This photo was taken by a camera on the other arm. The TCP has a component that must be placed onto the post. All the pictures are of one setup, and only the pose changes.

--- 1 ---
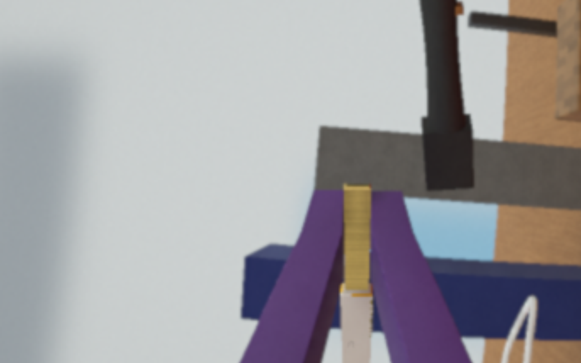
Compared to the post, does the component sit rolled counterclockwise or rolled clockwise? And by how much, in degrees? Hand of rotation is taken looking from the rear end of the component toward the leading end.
clockwise, 4°
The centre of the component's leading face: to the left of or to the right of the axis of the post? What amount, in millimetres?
right, 25 mm

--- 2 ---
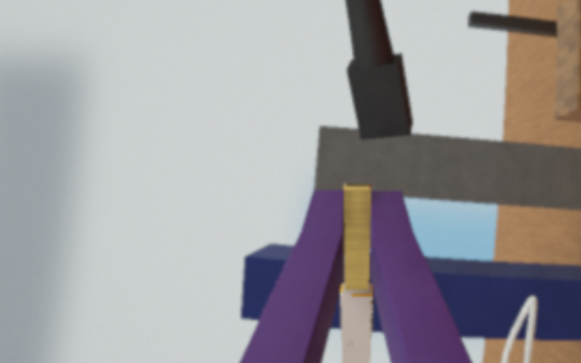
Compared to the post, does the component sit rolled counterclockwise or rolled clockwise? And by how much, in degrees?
clockwise, 9°
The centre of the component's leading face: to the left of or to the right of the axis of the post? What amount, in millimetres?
right, 8 mm

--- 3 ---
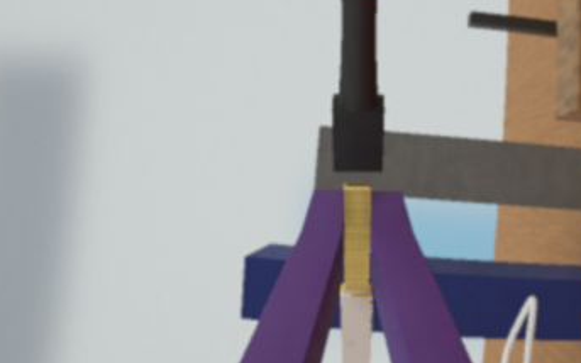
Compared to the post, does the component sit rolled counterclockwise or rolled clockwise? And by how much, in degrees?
0°
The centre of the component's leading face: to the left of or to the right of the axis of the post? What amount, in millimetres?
0 mm

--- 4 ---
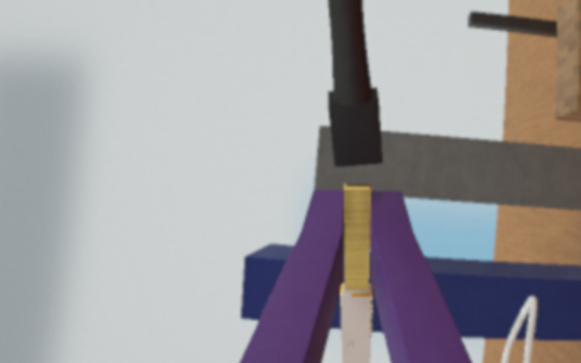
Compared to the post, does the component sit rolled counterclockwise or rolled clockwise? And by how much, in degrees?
counterclockwise, 3°
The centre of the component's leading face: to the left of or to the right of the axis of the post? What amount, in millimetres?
0 mm

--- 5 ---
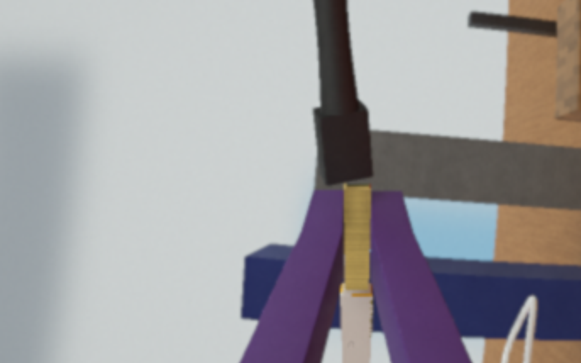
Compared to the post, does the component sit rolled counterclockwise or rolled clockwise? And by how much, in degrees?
counterclockwise, 17°
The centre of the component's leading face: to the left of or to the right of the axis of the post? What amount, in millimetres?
left, 3 mm

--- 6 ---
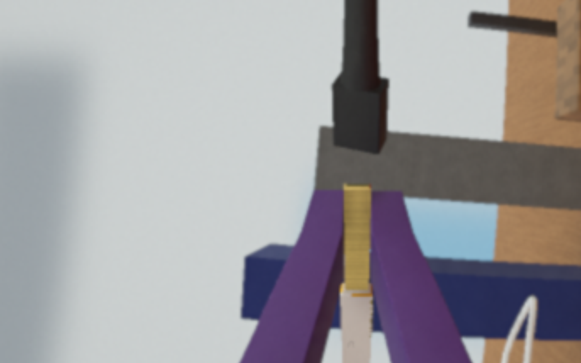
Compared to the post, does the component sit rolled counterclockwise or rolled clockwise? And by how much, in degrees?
clockwise, 18°
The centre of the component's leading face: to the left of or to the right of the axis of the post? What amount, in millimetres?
right, 1 mm

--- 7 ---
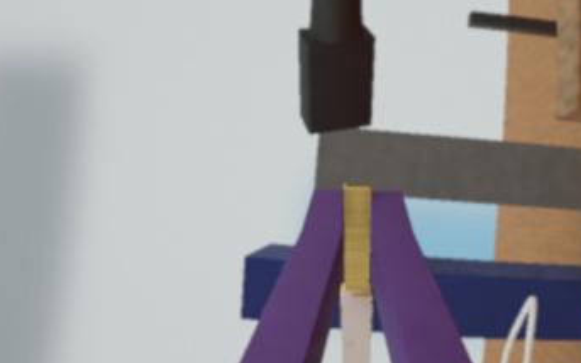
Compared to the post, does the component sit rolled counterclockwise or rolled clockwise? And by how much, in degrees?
counterclockwise, 18°
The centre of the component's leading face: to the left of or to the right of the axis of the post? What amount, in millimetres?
left, 5 mm

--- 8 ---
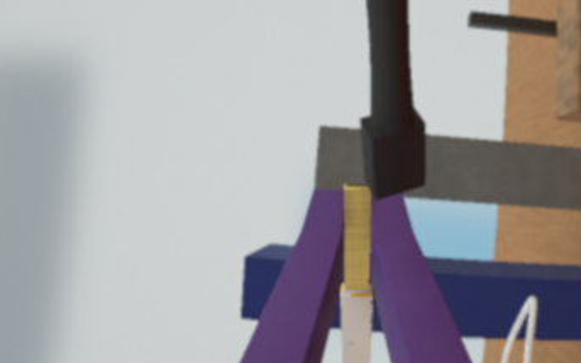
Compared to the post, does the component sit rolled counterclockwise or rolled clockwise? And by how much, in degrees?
counterclockwise, 19°
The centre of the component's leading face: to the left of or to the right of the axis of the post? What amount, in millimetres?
right, 10 mm
